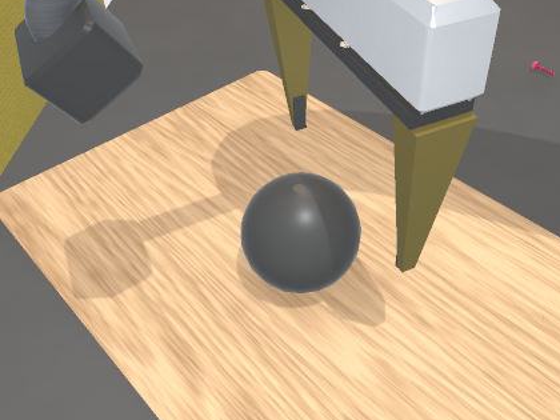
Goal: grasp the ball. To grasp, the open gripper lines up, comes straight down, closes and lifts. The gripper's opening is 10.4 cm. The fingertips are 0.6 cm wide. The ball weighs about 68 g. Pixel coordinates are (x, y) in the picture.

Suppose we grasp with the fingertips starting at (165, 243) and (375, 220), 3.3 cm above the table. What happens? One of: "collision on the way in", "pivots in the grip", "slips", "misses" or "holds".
holds
